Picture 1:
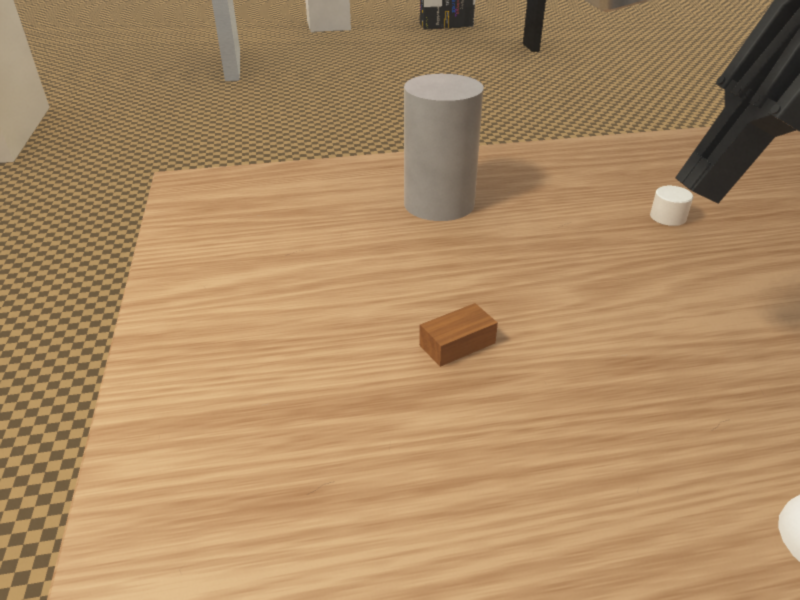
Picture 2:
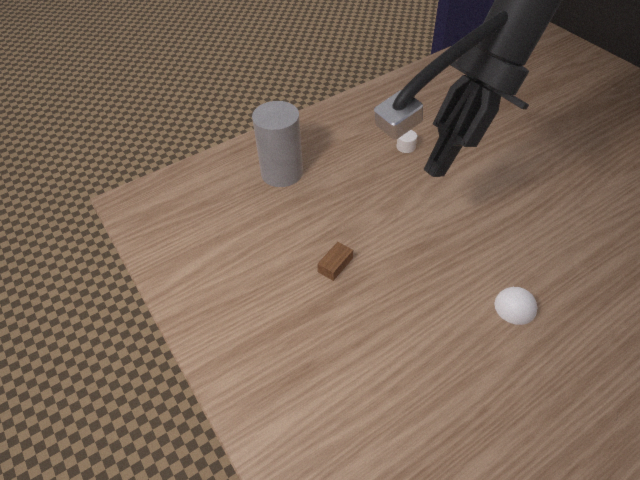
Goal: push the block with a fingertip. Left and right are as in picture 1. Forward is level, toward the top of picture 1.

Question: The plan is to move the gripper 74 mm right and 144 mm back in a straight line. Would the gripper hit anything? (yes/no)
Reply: no
